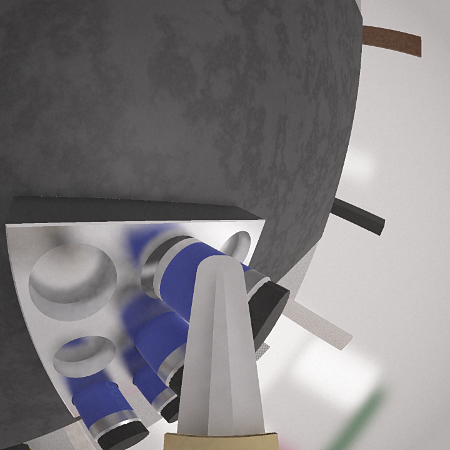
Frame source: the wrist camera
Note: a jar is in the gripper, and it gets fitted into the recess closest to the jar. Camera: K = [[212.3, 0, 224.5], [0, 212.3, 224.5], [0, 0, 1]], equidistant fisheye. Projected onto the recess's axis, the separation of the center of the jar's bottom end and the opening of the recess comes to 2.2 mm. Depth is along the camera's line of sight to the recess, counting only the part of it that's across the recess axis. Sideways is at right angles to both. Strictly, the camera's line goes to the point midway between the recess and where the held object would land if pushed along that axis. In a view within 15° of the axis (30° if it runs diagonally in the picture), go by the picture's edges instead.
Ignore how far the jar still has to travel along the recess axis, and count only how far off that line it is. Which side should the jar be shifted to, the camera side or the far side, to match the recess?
The camera side, 2.0 mm.
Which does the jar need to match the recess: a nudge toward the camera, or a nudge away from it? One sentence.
It needs a nudge toward the camera.
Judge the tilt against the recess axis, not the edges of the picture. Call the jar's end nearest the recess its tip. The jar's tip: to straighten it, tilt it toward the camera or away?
Away, by 2.1°.
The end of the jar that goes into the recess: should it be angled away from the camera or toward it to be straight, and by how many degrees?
Away from the camera, 2.1°
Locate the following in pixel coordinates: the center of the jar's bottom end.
[179, 269]
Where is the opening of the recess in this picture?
[173, 269]
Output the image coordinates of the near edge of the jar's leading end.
[164, 254]
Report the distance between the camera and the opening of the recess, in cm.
14.5 cm
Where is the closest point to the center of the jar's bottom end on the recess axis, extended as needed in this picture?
[175, 271]
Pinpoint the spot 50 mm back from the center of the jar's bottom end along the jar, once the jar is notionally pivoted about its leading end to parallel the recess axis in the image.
[235, 315]
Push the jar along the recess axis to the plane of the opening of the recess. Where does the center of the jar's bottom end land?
[177, 267]
